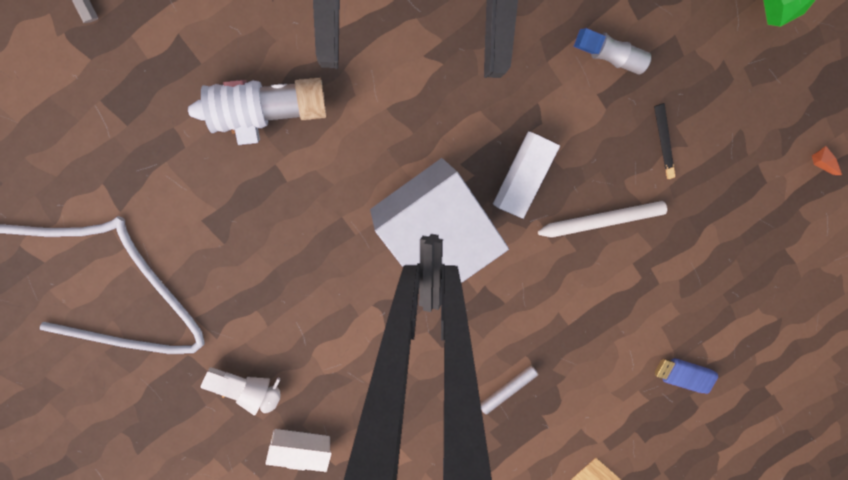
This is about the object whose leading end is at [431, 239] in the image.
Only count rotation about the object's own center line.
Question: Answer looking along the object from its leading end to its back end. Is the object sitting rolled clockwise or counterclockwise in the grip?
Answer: Clockwise

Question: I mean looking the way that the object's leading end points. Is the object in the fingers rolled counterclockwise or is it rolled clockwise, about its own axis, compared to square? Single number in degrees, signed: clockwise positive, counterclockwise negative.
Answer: -18
